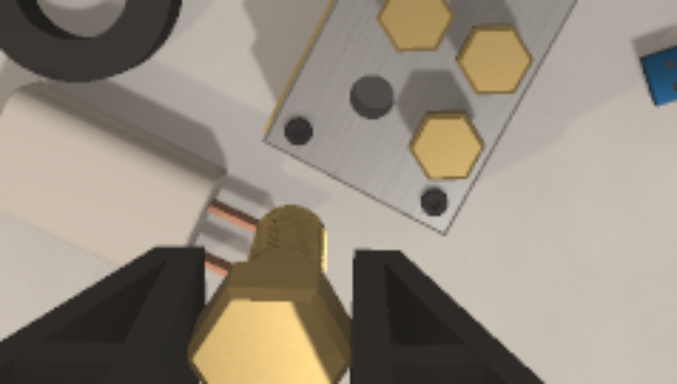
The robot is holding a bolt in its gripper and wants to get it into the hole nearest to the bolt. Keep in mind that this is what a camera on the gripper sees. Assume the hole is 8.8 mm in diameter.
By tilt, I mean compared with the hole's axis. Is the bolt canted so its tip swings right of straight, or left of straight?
Left
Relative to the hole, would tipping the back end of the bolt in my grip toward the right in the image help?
No
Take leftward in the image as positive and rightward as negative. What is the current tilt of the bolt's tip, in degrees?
4°
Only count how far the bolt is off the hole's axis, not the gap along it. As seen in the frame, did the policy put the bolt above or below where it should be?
Below
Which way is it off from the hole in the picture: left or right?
Left
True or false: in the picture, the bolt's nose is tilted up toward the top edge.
True
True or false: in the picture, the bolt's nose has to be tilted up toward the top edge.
False
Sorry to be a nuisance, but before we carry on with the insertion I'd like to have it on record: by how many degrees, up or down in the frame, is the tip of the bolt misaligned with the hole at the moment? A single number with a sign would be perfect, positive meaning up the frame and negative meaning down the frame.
+6°
